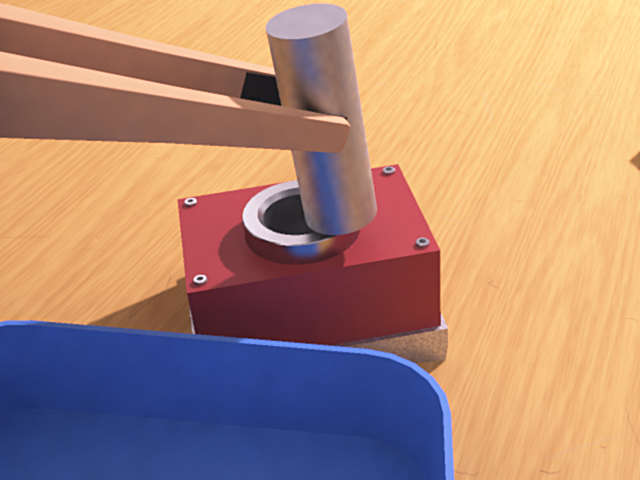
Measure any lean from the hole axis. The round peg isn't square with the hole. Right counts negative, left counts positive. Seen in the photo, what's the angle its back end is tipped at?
4.9°

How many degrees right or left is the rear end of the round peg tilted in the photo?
4.9° left.

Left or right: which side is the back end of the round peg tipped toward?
Left

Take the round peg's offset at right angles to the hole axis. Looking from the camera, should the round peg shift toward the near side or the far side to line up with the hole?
Far side

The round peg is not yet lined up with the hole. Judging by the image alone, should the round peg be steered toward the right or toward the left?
Toward the left

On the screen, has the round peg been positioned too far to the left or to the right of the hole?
It has been positioned too far to the right.
